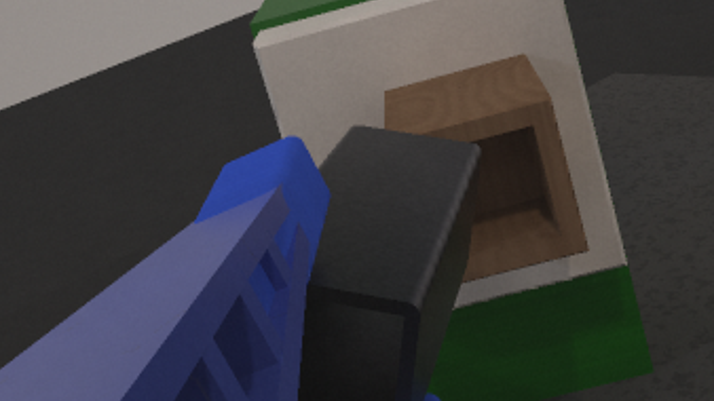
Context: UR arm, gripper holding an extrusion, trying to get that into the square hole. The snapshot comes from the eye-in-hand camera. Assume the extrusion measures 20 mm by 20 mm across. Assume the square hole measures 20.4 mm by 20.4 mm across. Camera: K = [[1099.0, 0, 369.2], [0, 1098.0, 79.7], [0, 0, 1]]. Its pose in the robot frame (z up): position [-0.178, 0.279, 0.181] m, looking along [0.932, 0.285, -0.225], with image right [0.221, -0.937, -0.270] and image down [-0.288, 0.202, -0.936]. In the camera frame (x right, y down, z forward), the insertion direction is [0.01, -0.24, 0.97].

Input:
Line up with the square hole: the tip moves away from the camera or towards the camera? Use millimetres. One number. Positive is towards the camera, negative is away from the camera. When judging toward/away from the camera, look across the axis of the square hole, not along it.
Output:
-9.8
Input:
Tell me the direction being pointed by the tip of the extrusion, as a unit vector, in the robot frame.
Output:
[1.00, 0.02, -0.04]
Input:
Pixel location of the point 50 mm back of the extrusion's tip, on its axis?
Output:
(322, 362)
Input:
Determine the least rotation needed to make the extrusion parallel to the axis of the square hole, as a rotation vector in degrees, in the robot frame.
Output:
[1, -2, 12]
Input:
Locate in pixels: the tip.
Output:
(408, 197)
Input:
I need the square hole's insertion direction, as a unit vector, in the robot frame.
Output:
[0.98, 0.22, 0.00]
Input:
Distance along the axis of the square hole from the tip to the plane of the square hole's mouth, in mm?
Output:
20.7 mm
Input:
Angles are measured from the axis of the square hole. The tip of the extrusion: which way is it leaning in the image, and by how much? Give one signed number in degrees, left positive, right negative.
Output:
-12°
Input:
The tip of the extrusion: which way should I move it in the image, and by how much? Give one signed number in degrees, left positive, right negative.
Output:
12°
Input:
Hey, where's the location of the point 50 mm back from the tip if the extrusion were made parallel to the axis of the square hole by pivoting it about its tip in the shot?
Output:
(420, 361)
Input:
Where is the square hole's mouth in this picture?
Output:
(488, 197)
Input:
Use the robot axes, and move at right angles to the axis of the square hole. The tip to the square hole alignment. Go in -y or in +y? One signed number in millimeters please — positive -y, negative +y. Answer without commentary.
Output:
11.3
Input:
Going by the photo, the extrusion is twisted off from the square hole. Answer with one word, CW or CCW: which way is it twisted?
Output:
CW
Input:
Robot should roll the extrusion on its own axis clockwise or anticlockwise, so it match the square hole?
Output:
anticlockwise
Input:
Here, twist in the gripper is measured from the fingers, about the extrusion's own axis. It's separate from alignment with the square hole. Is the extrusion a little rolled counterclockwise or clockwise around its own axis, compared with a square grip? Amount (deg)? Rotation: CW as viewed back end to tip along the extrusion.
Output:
clockwise, 31 degrees
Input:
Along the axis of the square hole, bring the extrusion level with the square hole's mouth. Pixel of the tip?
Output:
(405, 155)
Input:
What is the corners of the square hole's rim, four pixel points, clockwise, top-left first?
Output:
(414, 156), (533, 125), (561, 236), (445, 266)
